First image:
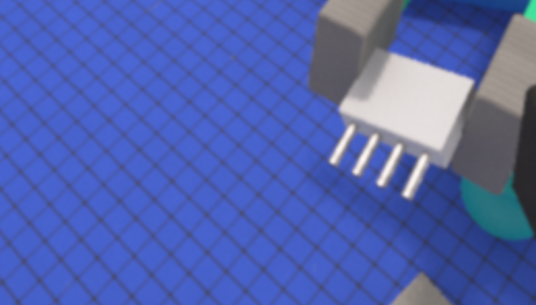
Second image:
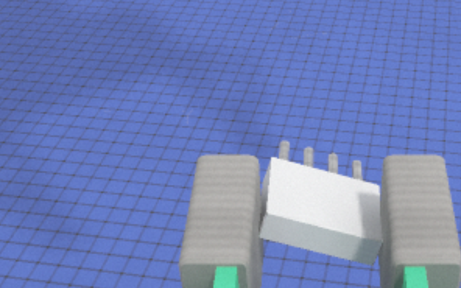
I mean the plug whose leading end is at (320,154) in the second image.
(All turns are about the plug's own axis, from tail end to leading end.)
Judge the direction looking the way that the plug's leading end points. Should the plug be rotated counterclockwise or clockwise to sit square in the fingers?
Counterclockwise
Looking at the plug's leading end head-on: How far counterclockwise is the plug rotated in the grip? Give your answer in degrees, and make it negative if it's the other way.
+18
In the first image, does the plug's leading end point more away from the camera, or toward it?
Toward
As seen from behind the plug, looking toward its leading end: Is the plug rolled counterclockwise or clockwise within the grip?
Clockwise
